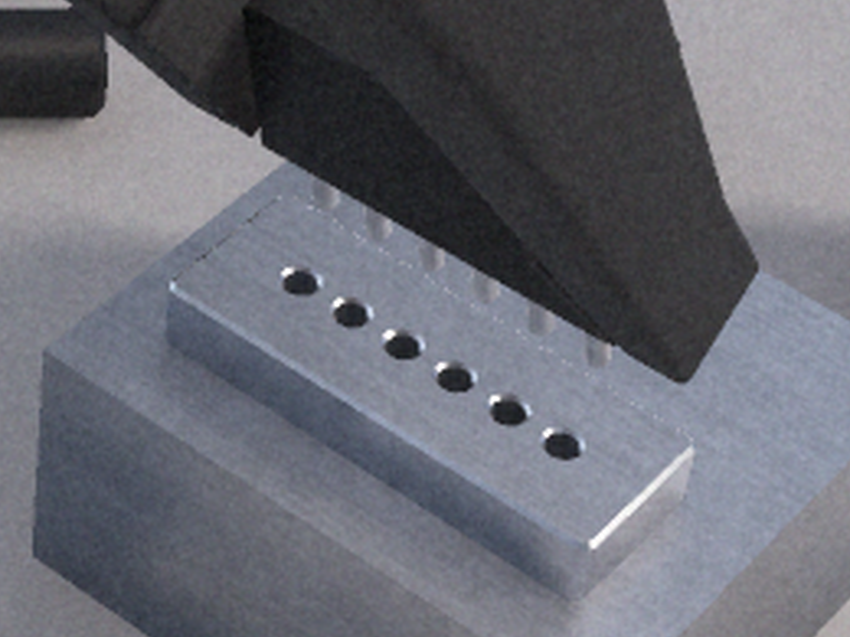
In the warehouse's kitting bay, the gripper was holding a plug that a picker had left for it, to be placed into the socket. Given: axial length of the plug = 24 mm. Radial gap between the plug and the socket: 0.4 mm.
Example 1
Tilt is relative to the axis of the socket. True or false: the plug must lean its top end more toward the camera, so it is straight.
False

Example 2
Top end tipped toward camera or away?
toward

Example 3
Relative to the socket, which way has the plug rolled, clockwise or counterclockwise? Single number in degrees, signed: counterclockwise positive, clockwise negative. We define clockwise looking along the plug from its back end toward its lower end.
0.0

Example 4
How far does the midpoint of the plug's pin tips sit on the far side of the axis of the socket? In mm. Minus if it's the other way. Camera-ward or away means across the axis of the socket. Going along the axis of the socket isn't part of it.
-1
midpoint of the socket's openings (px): [429, 360]
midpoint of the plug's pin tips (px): [458, 276]
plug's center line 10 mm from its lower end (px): [452, 195]
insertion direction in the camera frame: [-0.08, 0.73, 0.68]
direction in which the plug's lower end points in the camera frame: [0.10, 0.61, 0.79]
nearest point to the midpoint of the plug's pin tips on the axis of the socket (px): [444, 268]
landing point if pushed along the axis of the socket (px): [443, 369]
